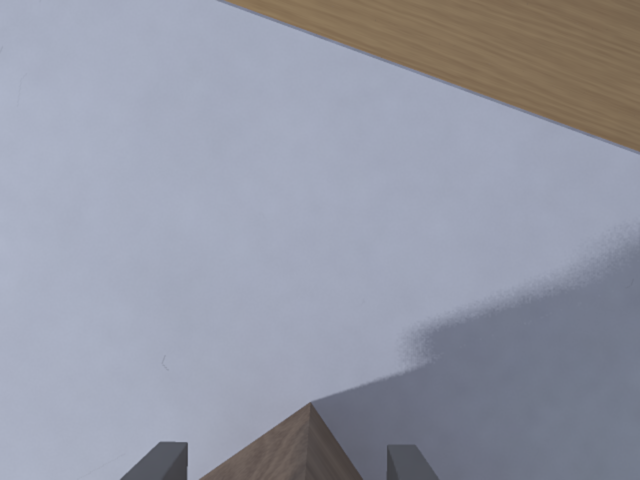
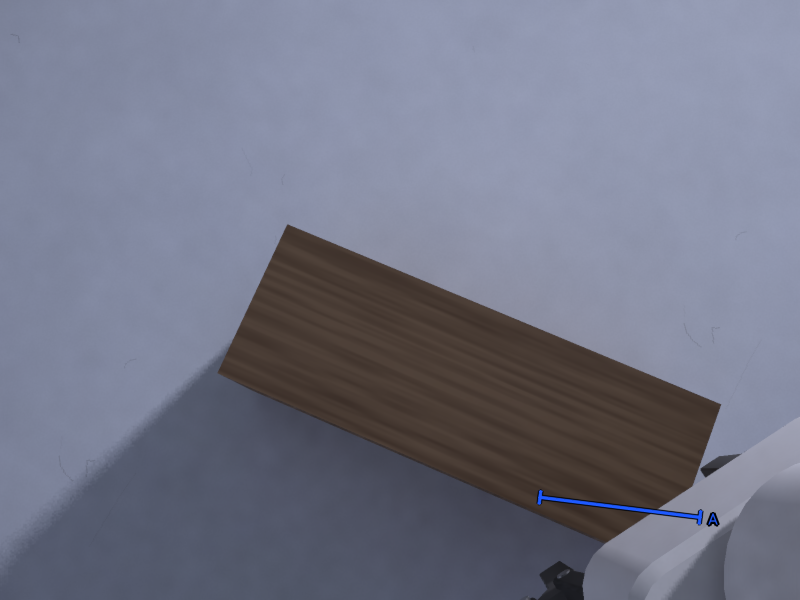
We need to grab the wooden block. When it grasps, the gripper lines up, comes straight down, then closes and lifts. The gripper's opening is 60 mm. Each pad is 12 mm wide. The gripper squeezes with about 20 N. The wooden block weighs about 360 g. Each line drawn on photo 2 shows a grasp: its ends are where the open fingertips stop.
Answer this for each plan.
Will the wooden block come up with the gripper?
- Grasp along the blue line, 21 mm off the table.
No
